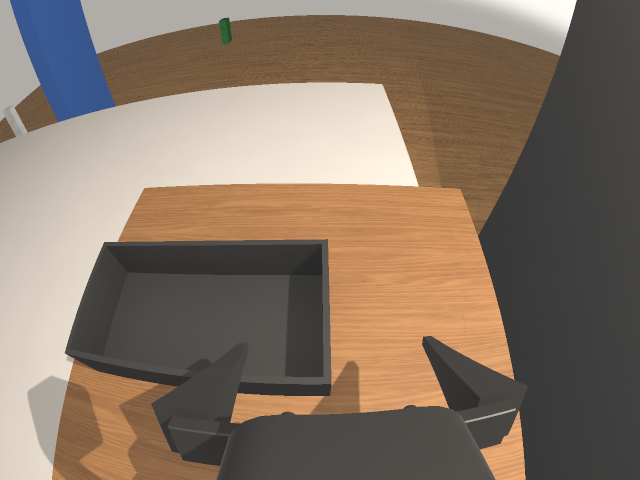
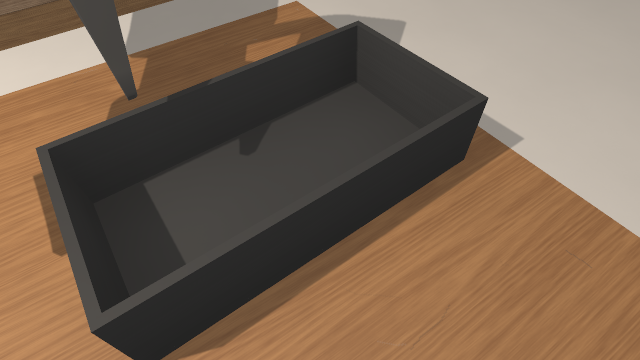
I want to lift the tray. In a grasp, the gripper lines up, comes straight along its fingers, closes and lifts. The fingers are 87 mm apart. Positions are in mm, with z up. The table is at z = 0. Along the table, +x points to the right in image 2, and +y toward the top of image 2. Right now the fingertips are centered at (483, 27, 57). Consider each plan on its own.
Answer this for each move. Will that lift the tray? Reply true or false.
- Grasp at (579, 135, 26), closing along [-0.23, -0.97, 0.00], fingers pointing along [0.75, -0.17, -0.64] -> false
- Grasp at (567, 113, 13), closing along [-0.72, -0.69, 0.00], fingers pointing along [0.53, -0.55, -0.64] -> false
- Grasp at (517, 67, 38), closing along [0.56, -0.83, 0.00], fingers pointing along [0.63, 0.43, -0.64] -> true
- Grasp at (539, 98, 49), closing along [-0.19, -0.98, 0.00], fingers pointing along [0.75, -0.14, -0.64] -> false
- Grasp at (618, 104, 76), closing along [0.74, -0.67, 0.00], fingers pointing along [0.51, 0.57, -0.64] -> false
